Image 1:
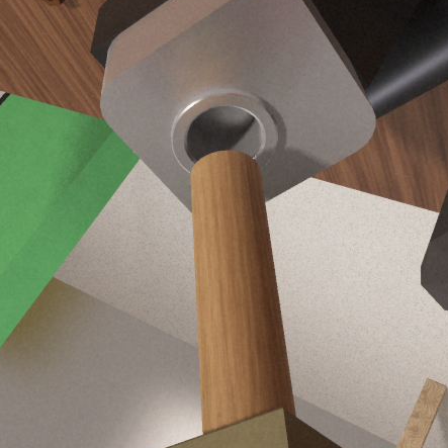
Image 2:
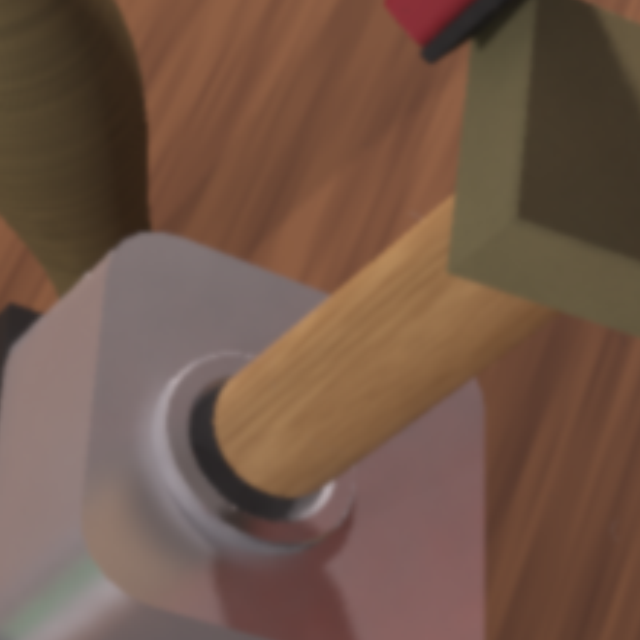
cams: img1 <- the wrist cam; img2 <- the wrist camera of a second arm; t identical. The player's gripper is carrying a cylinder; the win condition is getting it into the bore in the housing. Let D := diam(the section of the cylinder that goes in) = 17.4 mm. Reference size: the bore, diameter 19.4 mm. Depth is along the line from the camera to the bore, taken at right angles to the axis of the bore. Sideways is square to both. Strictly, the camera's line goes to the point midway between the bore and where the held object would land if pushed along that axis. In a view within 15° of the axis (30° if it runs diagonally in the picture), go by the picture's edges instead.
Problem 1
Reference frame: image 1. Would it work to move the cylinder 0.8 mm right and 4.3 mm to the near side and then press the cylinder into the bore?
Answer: No. Swing the cylinder's rear end 10° to the near side, pivoting on its leading end. Then make that move, and slide it straight in.
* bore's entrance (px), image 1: x=224, y=140
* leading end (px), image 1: x=225, y=175
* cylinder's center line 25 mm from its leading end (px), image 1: x=233, y=257
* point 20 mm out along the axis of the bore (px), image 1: x=230, y=188
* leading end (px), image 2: x=282, y=429
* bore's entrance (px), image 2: x=262, y=447
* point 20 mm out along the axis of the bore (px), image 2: x=354, y=372
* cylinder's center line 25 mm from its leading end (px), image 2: x=380, y=353
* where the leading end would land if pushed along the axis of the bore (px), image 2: x=241, y=463
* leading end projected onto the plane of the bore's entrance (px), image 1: x=223, y=154
